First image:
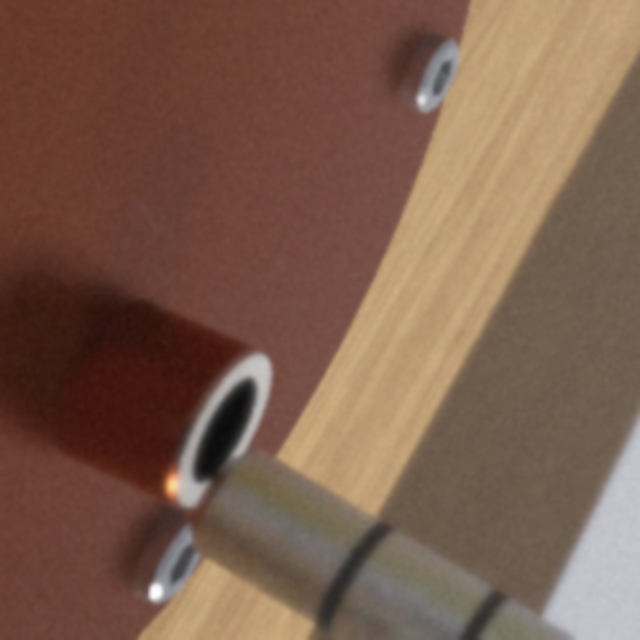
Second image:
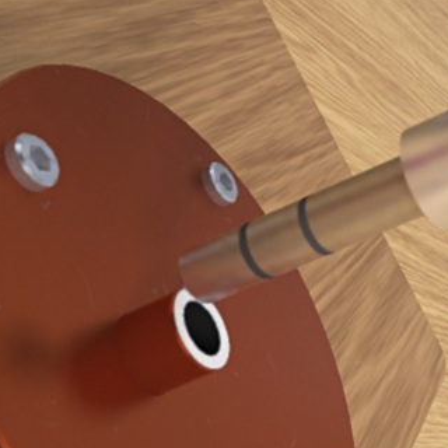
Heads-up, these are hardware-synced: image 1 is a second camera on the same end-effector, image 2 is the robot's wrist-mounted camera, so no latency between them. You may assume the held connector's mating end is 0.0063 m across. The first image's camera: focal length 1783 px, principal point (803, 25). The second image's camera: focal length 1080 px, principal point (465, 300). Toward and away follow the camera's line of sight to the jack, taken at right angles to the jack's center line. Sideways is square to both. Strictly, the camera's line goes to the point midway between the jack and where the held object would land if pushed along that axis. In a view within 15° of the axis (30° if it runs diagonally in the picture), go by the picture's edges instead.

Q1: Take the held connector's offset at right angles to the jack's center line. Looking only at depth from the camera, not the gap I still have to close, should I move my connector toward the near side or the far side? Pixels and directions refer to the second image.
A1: Toward the far side.
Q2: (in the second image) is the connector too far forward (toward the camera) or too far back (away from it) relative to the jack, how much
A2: too far forward, 2.5 mm
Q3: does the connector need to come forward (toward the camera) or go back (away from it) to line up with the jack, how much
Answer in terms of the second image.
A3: back, 2.5 mm
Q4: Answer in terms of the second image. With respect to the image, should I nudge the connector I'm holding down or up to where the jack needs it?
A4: down
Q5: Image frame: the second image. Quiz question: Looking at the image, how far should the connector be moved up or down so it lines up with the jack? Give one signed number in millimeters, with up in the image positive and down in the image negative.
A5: -5.4 mm
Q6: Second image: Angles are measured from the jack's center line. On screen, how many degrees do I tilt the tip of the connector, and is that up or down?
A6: 2°, down
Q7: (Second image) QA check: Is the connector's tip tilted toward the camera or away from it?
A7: The tip is tilted 6° away from the camera.
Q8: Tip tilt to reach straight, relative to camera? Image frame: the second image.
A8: 6° toward the camera.
